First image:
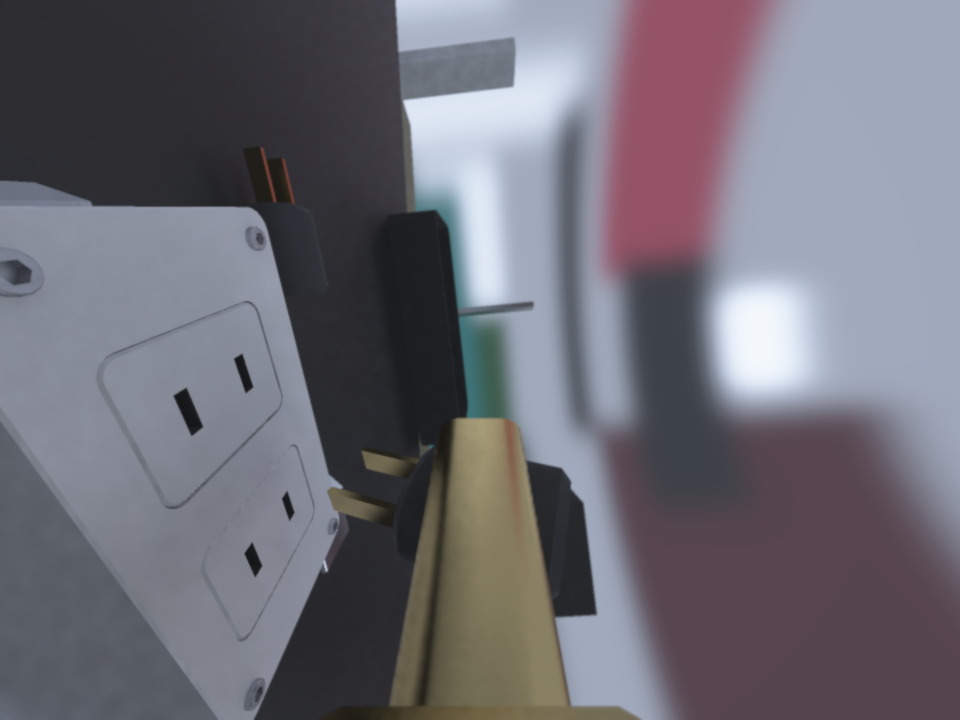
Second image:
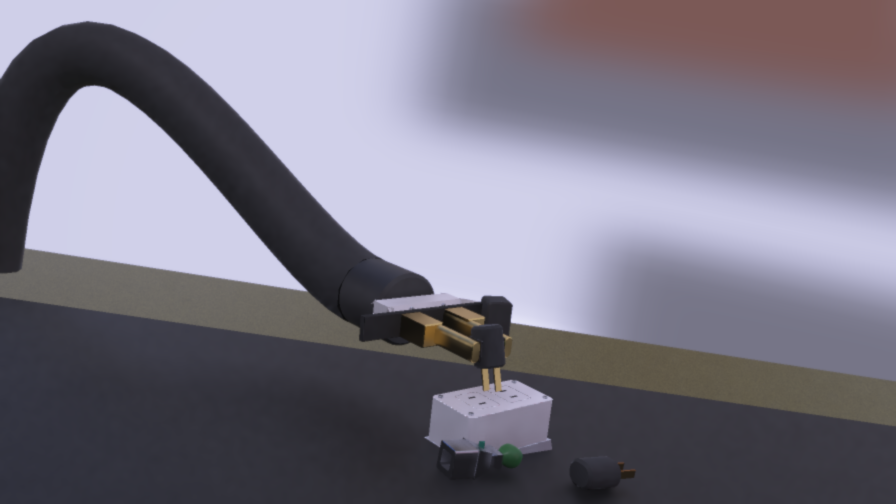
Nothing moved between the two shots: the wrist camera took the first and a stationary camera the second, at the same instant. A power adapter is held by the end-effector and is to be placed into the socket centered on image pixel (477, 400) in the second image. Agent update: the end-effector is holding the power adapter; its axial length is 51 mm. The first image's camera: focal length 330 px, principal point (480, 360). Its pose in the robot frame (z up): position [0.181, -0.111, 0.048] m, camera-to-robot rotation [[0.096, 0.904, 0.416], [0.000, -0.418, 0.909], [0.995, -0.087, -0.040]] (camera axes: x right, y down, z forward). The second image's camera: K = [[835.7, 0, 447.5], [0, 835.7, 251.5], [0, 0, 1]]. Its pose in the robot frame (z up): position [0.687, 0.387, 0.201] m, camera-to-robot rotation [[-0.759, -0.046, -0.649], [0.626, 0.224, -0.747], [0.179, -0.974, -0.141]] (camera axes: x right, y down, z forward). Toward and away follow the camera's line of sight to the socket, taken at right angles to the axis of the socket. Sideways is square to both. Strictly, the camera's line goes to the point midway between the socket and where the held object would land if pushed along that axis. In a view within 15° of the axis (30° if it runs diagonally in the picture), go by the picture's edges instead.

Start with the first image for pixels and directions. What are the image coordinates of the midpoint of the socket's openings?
(272, 530)
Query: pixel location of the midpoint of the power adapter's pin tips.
(349, 476)
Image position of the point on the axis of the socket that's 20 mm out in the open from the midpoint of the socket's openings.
(367, 530)
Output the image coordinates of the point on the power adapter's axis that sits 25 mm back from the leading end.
(444, 501)
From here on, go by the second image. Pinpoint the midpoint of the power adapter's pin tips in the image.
(492, 391)
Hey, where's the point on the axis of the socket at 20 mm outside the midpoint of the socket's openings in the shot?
(480, 376)
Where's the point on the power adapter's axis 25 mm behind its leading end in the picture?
(489, 358)
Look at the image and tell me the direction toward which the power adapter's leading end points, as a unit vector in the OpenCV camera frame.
[0.09, 1.00, -0.03]
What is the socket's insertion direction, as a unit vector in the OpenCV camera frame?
[-0.11, 0.97, 0.20]
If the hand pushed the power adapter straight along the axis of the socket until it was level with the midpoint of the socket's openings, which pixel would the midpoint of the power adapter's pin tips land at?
(490, 405)
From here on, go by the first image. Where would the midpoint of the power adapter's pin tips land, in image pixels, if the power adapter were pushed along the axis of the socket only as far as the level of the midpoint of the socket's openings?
(299, 476)
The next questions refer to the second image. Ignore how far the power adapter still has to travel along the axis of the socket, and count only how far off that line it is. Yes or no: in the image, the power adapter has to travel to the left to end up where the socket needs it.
Yes
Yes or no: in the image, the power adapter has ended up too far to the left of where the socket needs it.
No
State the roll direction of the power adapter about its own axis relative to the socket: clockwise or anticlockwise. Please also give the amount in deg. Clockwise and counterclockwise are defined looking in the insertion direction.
5 degrees anticlockwise
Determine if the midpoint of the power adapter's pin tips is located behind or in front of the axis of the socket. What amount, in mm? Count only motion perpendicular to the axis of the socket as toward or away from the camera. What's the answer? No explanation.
7.1 mm in front
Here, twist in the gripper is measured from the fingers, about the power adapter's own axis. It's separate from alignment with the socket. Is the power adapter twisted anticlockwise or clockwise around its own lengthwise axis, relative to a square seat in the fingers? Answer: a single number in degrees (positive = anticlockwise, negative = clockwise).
5
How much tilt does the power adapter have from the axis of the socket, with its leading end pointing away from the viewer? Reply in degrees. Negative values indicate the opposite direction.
-12
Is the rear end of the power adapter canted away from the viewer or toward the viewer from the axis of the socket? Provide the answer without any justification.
away
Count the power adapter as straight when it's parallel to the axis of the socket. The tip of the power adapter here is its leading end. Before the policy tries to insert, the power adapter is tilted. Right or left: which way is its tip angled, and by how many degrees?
Right, 12 degrees
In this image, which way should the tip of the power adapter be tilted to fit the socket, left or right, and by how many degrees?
Left, 12 degrees
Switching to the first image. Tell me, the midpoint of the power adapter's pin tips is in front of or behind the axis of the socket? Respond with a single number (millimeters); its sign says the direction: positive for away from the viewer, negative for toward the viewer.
6.3
